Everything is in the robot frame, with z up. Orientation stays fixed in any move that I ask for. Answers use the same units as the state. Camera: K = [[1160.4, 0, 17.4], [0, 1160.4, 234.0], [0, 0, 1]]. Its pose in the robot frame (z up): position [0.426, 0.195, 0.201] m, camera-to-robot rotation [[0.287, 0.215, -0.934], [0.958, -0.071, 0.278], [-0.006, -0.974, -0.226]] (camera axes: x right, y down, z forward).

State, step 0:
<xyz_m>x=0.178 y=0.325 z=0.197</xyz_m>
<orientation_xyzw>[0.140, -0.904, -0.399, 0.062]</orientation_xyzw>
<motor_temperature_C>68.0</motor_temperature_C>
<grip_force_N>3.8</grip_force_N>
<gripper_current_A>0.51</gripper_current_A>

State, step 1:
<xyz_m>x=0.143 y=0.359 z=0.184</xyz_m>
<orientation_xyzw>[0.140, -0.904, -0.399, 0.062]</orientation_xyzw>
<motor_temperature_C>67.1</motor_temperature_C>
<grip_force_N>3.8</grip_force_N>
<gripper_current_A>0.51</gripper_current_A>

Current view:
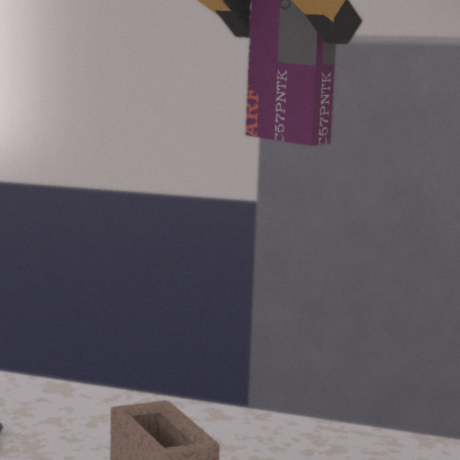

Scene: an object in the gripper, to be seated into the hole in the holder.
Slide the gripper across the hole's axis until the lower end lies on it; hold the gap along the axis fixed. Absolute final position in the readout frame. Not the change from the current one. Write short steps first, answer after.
Now at x=0.143 y=0.359 z=0.184
Move by x=0.000 y=-0.035 z=0.000
x: 0.143 + 0.000 = 0.143
y: 0.359 - 0.035 = 0.324
z: 0.184 + 0.000 = 0.184
=> x=0.143 y=0.324 z=0.184
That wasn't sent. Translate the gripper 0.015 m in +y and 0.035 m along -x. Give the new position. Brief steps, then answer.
Now at x=0.143 y=0.359 z=0.184
Move by x=-0.035 y=0.015 z=0.000
x: 0.143 - 0.035 = 0.108
y: 0.359 + 0.015 = 0.374
z: 0.184 + 0.000 = 0.184
=> x=0.108 y=0.374 z=0.184
